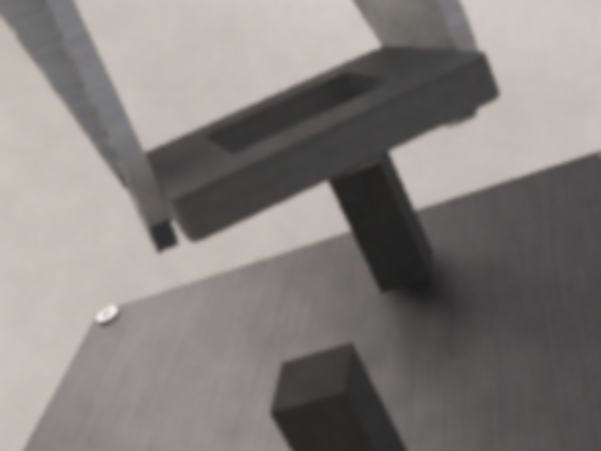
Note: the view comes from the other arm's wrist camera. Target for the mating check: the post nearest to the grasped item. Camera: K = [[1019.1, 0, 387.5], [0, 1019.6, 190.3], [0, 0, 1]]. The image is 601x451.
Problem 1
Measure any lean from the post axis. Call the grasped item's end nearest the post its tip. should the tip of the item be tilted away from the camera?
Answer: yes

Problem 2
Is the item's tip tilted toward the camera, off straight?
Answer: Yes.

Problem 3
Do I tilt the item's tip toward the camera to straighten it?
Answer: No.

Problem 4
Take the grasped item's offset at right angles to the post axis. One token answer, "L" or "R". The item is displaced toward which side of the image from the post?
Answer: R

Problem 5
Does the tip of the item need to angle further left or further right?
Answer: Further right

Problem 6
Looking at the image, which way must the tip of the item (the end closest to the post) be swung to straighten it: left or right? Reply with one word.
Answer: right

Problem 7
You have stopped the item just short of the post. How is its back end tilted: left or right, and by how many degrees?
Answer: Right, 3°

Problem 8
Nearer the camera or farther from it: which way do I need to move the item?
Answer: Nearer the camera.
